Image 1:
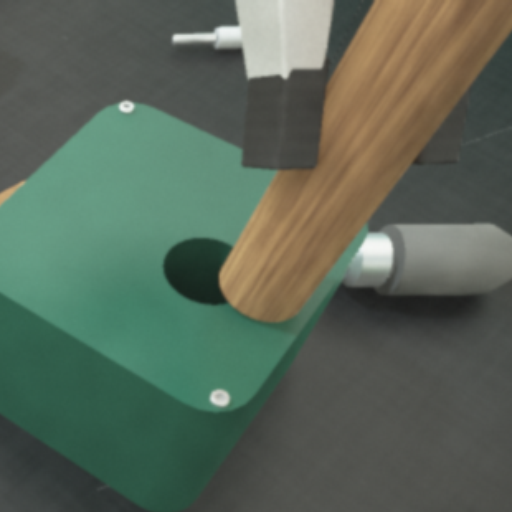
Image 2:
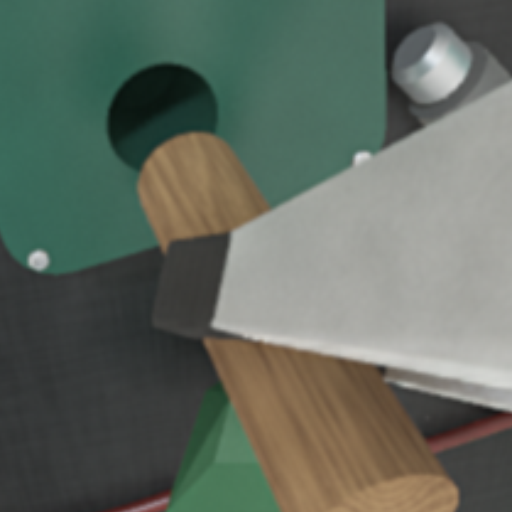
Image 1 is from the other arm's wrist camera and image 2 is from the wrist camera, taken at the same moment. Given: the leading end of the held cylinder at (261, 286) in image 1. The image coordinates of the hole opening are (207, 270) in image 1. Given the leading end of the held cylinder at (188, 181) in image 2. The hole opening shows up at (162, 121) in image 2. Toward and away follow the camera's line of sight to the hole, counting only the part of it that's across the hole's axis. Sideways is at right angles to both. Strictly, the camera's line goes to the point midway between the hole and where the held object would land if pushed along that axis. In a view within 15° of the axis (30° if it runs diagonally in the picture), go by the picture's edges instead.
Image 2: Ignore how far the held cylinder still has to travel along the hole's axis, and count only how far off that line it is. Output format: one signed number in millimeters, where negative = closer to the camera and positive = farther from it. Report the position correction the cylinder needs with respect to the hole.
-13.2

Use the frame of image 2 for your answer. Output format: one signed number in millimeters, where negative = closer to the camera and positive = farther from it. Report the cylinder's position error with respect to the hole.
13.2

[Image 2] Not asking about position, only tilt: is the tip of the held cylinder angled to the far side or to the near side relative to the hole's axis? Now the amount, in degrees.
Near side, 6.0 deg

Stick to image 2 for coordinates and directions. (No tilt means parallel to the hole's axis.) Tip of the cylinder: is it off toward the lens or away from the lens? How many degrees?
Toward the lens, 6.0°
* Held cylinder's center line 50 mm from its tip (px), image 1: (373, 118)
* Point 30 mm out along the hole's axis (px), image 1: (242, 176)
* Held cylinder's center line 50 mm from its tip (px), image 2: (281, 350)
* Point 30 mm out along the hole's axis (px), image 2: (201, 195)
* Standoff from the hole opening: 1.2 mm
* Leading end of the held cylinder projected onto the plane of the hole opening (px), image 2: (187, 178)
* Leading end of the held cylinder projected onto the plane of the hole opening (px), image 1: (260, 290)

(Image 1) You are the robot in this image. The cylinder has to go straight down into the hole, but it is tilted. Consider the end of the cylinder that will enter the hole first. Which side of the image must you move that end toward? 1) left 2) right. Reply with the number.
2

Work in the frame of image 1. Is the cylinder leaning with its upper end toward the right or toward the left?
Its upper end is leaning toward the right.
